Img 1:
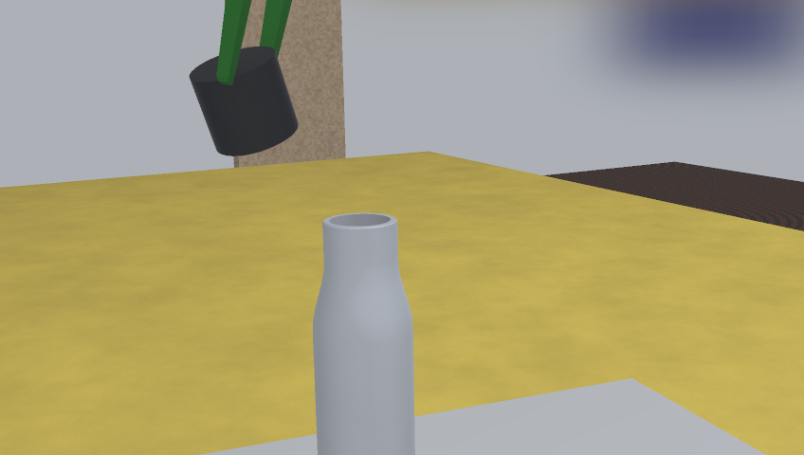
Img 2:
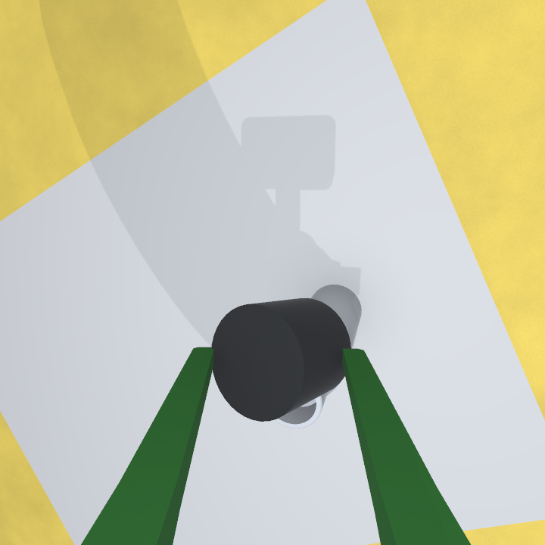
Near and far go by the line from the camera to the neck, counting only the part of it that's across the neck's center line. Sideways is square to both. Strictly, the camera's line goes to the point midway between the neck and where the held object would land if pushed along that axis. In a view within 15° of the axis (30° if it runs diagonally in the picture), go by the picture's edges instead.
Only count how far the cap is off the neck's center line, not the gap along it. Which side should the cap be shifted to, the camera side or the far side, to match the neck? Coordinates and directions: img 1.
The camera side, 20 mm.
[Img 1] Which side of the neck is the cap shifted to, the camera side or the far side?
The far side, 20 mm.
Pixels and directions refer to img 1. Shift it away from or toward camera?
Toward
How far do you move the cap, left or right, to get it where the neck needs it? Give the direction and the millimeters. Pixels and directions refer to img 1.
35 mm right
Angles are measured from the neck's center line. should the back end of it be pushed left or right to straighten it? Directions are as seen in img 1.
right
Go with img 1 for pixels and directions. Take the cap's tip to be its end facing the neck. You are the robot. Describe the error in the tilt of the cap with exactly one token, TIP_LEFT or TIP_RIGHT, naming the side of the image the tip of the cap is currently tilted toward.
TIP_RIGHT
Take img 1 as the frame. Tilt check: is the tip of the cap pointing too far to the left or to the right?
right
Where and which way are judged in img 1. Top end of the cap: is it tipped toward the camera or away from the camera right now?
toward
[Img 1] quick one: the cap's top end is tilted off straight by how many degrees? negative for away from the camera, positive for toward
+16°
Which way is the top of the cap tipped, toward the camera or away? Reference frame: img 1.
toward
